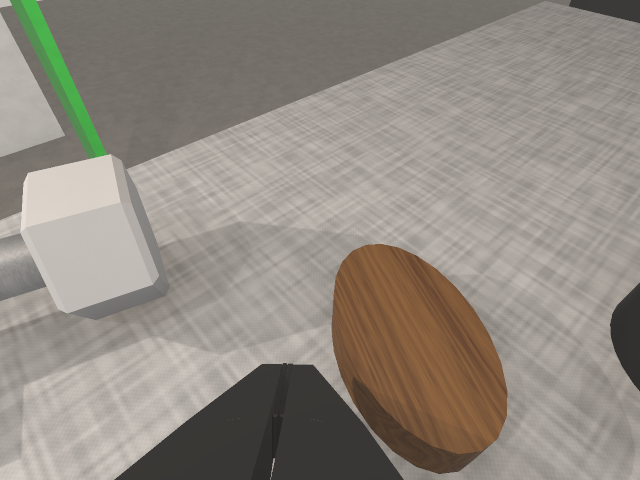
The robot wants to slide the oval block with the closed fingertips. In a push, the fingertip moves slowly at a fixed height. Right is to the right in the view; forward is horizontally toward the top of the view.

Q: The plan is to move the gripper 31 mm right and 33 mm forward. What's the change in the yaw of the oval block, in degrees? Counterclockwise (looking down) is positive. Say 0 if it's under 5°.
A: -19
